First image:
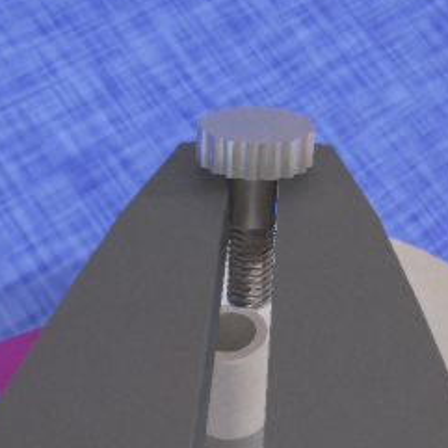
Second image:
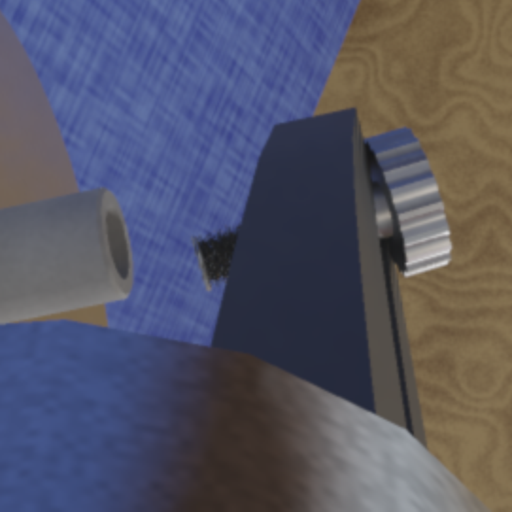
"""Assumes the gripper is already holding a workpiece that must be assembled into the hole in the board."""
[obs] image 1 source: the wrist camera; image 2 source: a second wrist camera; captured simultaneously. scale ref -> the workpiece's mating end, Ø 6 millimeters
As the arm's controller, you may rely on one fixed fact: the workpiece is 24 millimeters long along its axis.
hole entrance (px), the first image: [228, 331]
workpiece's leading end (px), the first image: [249, 299]
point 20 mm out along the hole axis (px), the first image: [223, 212]
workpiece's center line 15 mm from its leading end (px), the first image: [253, 192]
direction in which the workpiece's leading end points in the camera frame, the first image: [-0.06, 0.95, 0.30]
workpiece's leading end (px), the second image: [198, 263]
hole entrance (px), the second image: [117, 242]
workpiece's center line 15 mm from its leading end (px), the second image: [342, 220]
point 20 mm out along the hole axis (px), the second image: [312, 201]
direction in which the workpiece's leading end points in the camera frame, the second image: [-0.95, 0.27, -0.13]
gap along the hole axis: 0.0077 m
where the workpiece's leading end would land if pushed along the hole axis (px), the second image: [124, 279]
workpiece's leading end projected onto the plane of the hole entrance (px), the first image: [250, 343]
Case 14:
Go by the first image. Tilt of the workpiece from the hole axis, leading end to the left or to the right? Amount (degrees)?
3.4° left
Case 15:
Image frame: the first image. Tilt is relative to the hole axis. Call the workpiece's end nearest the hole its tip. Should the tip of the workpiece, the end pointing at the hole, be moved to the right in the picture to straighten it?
Yes
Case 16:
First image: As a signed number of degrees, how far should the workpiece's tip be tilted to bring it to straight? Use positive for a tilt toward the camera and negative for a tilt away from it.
-13.0°
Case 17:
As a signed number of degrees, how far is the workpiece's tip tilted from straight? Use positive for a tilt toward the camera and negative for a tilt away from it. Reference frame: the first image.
+13.0°
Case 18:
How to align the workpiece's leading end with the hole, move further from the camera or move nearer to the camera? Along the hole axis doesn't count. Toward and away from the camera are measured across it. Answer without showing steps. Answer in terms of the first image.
further
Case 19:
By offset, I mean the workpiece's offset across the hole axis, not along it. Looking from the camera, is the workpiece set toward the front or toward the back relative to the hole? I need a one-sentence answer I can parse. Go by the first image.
It is set toward the front.
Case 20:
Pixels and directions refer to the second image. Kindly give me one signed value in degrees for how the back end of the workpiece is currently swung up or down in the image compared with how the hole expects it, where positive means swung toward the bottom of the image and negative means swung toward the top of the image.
-5.0°
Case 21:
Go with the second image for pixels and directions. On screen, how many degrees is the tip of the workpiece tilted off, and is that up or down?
5.0°, down
